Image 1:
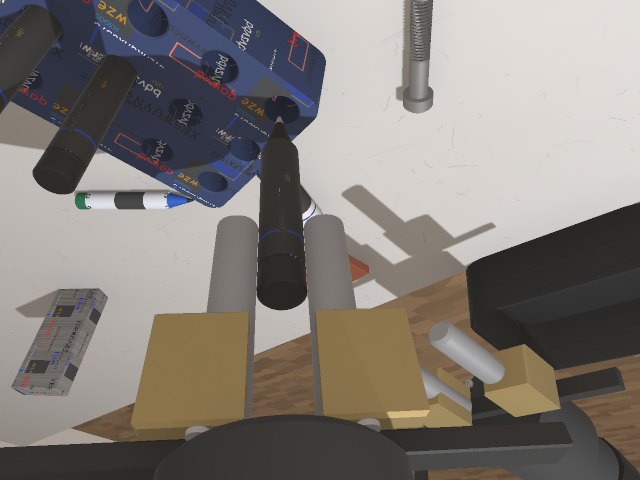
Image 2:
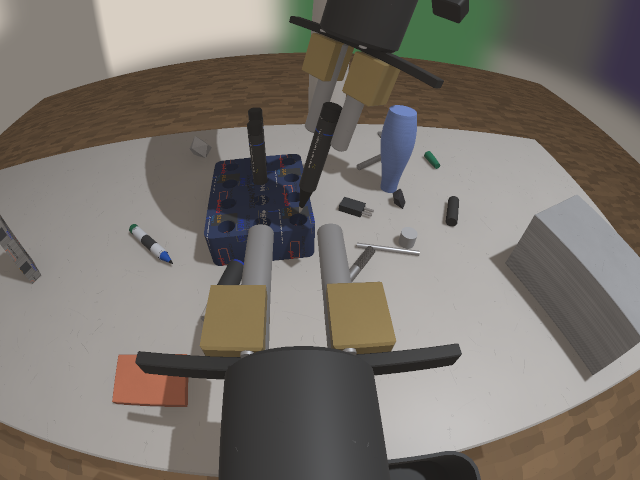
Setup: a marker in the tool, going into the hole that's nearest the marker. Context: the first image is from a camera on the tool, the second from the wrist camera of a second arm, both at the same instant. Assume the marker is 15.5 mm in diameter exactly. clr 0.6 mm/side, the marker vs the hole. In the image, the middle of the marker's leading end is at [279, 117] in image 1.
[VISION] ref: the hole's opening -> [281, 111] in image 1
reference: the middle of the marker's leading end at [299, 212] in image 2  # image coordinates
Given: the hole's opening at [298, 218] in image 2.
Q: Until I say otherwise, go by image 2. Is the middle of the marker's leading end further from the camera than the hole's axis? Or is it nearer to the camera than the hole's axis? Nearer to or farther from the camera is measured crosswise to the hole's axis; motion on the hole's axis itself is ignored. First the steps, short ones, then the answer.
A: Image 2: leading end at [299, 212], hole at [298, 218]
Image 1: leading end at [279, 117], hole at [281, 111]
Let g be the gap along the axis, d the offset away from image 2's camera, and s the offset to the right in image 2
s ≈ 1.7 mm
In image 2 it looks 6.1 mm out along the axis: 0.73 g + 0.68 d = 6.1
In image 1 it looks 3.0 mm out along the axis: 0.64 g - 0.38 d - 0.67 s = 3.0
Solving: g = 7.2 mm, d = 1.2 mm
=> Further
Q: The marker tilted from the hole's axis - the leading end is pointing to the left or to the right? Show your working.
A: Leading end at [299, 212]
50 mm back along its center line: [313, 168]
If it were straight, that would be at [298, 167]
The difference has a component of 14.6 px to the right
At about 1.21 px/mm, that's 14.6 / 1.21 = 12.1 mm
Its tail end leans asin(12.1 / 50) = 14° that way, so its leading end points to the left
=> Left
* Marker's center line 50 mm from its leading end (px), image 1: [280, 182]
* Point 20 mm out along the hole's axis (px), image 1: [274, 140]
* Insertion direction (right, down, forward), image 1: [0.10, -0.79, 0.60]
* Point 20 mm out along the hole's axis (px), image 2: [297, 202]
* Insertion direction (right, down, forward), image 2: [-0.03, 0.69, 0.73]
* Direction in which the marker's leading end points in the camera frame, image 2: [-0.27, 0.67, 0.69]
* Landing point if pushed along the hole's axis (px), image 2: [299, 217]
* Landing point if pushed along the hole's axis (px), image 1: [281, 108]
